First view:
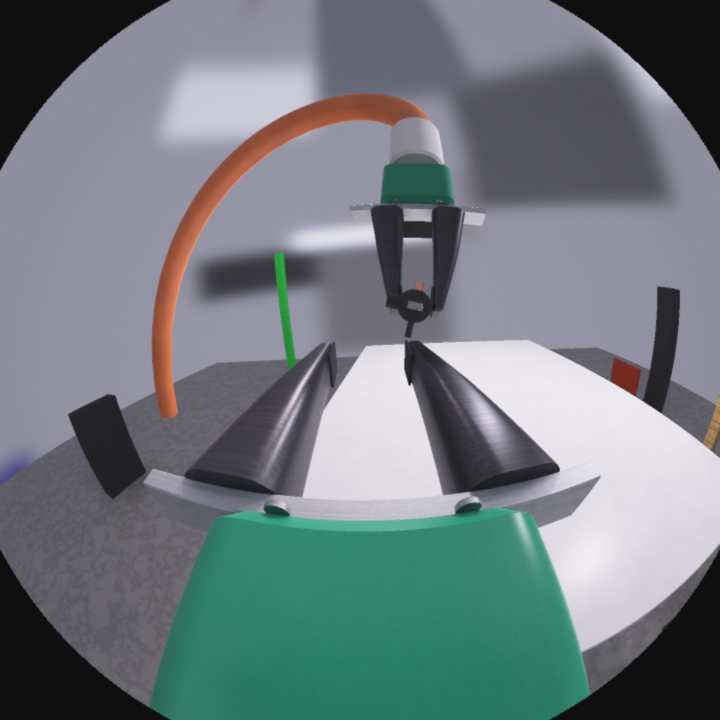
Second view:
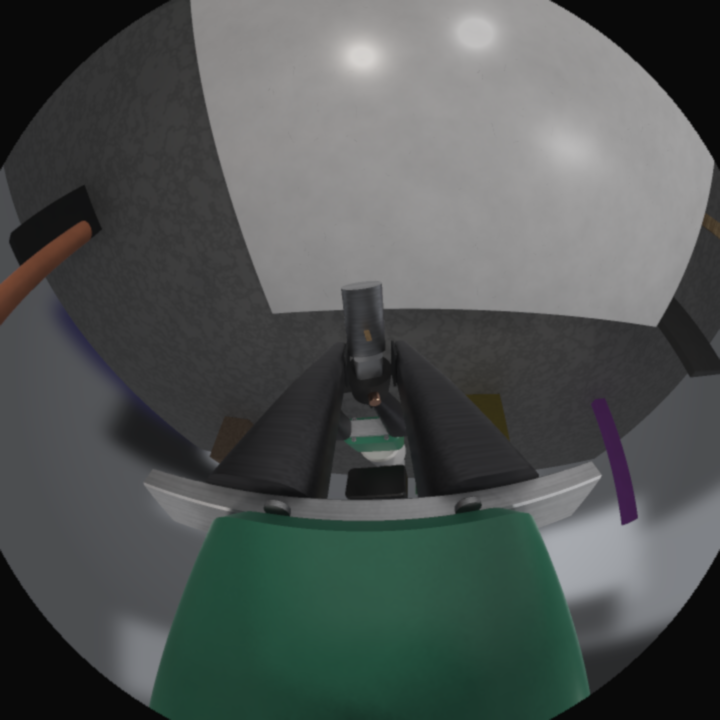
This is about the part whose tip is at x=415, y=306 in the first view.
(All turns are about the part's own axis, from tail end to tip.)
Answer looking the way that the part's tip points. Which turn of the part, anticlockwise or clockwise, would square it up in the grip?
Clockwise
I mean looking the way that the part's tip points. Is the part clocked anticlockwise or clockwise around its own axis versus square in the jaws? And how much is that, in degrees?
10° anticlockwise
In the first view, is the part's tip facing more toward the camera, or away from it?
Toward
